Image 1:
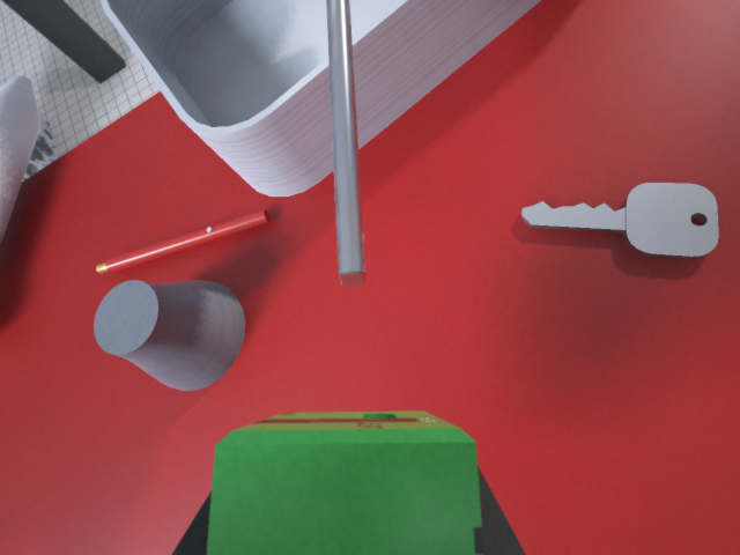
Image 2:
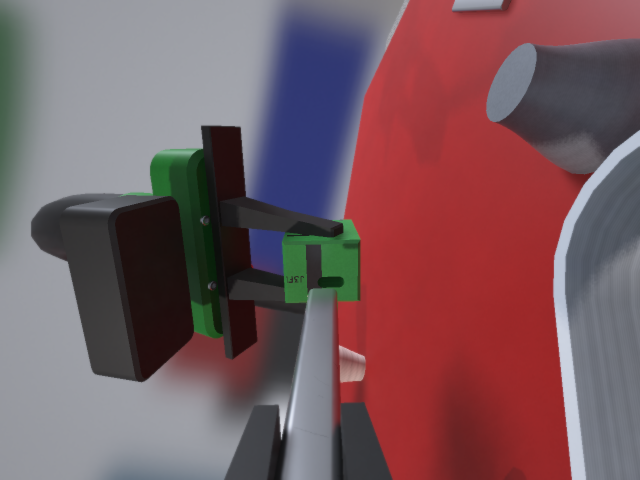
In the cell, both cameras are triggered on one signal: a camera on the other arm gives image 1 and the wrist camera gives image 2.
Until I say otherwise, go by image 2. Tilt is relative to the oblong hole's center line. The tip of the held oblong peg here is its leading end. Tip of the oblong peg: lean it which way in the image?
Left
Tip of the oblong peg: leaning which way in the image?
Right
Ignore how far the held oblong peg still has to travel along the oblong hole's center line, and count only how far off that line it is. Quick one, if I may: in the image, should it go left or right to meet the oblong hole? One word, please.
right
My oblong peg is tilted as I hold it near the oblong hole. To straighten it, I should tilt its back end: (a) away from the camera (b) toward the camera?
a
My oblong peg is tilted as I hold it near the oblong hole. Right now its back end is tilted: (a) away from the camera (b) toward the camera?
b
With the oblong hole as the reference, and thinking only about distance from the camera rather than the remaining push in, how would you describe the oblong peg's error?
Closer to the camera than the target
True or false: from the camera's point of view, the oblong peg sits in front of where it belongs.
True
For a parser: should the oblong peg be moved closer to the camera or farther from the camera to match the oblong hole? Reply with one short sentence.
It should be moved farther from the camera.
